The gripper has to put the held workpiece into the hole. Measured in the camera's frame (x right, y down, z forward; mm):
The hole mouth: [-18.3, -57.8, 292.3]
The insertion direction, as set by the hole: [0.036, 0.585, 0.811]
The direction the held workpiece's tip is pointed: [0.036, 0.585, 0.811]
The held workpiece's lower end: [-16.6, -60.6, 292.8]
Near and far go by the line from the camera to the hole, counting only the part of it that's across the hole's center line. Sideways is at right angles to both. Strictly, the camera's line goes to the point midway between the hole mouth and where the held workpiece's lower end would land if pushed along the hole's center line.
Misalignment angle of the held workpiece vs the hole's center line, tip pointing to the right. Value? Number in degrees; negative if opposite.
0.0
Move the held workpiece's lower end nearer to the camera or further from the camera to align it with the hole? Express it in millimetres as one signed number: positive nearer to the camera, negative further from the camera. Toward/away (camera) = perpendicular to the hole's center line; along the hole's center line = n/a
+2
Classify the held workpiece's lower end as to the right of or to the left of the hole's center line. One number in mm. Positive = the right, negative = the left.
+2
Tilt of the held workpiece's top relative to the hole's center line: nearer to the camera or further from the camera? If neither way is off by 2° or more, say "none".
none
